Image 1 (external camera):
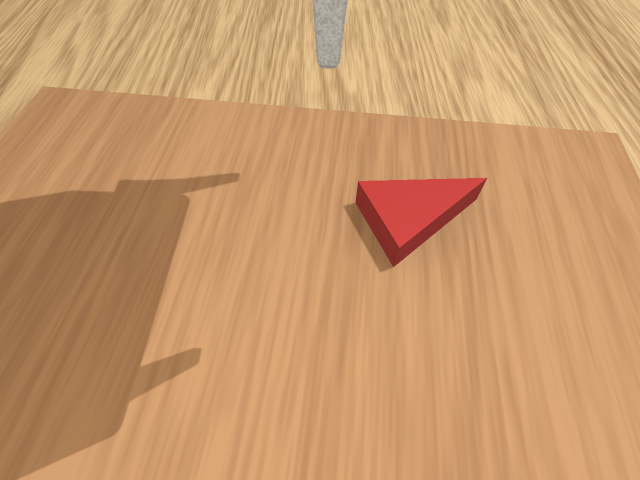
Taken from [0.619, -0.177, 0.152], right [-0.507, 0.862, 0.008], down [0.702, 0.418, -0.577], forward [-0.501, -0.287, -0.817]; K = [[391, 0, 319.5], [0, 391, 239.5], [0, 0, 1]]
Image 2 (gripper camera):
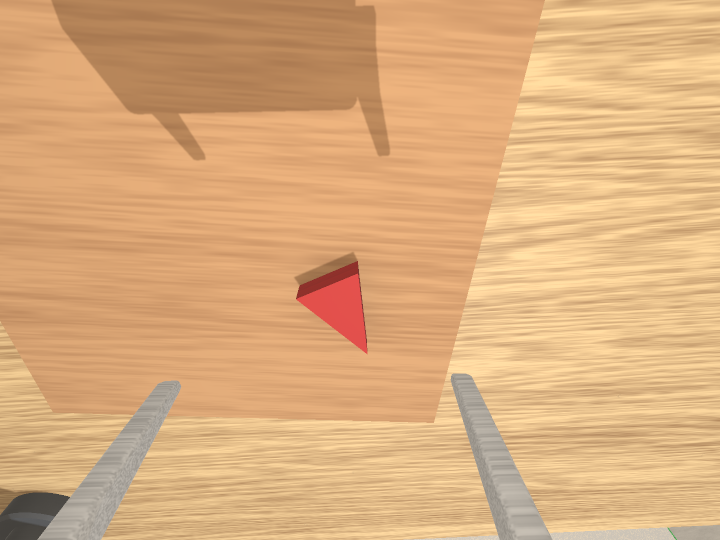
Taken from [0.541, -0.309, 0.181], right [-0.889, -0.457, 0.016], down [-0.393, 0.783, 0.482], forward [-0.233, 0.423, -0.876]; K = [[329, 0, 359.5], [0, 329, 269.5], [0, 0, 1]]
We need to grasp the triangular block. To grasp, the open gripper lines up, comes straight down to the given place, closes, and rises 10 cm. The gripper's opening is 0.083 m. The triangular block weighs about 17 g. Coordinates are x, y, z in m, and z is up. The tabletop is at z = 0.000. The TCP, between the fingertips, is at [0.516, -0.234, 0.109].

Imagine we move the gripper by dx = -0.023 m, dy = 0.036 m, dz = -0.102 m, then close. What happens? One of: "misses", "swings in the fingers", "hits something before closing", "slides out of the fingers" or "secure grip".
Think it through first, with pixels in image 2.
Open fingertips: [278, 305] and [407, 302]
Their height above the table: 0.007 m
Way in: clear.
The fingers overlap it by 0.009 m from their tips.
Width at the pads: 0.029 m
Once gripped, the pads press on it about 20° from head-on.
Weight: about 17 g
Center of mass: [341, 303], 0.003 m horizontally from the middle of where it's gripped
The pads can hold that.
Answer: secure grip
